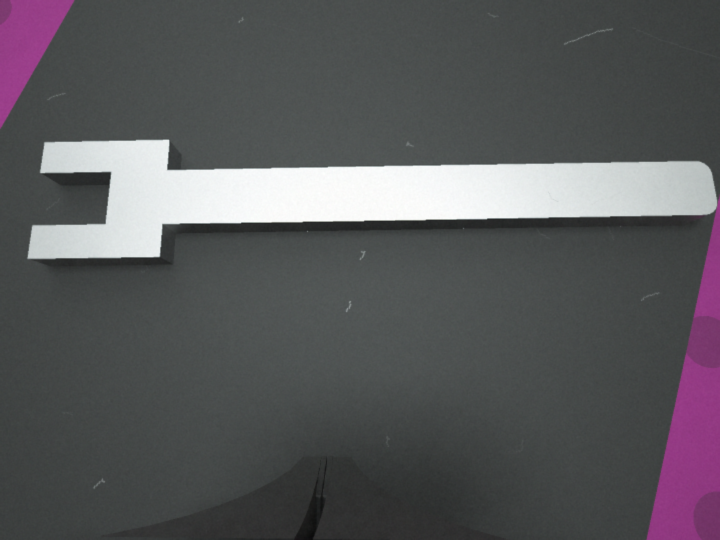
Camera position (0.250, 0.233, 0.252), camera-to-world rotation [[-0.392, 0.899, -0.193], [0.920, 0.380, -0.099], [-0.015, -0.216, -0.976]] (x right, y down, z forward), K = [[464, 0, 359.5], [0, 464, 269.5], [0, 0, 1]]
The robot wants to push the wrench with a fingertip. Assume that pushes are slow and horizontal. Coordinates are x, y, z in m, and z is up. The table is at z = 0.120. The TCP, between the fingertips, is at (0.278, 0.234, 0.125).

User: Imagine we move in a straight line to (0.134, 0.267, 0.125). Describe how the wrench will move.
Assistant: It slides, and turns counterclockwise by about 25° (seen from above).
